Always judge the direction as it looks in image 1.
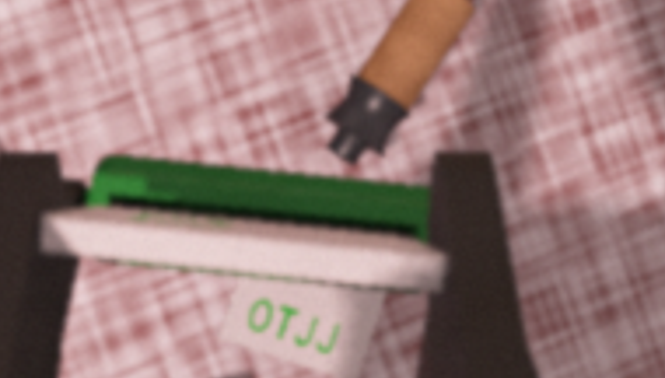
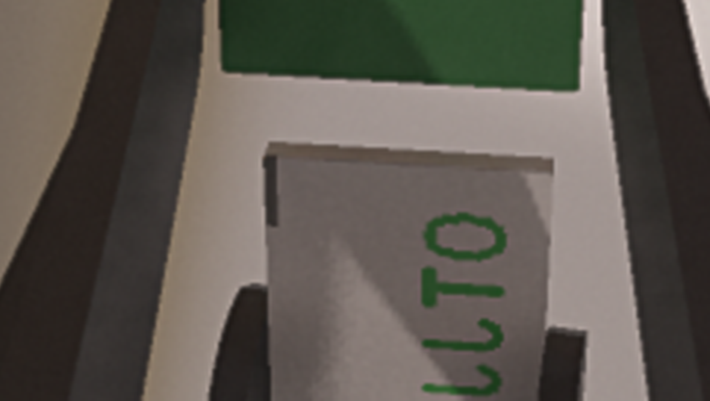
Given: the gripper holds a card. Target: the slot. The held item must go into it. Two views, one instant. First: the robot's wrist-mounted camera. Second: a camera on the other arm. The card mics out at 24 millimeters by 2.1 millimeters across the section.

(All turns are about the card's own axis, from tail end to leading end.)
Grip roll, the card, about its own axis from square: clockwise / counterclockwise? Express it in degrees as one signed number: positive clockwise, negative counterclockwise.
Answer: 5.9
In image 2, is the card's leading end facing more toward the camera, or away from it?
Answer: Toward
